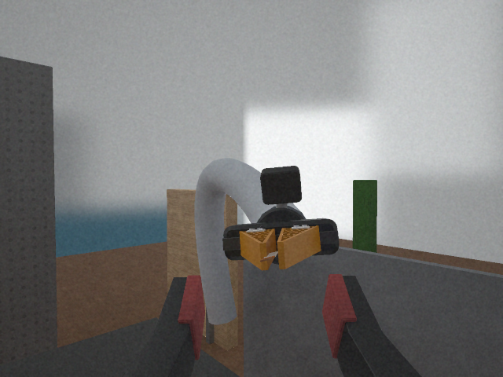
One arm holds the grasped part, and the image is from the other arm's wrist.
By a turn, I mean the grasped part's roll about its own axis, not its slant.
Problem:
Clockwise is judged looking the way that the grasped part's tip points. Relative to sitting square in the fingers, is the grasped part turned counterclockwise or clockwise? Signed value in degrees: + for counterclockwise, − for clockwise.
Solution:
-10
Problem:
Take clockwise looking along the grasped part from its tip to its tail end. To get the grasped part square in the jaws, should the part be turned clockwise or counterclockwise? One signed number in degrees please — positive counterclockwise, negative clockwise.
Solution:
-10
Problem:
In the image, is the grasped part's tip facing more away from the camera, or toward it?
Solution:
Toward
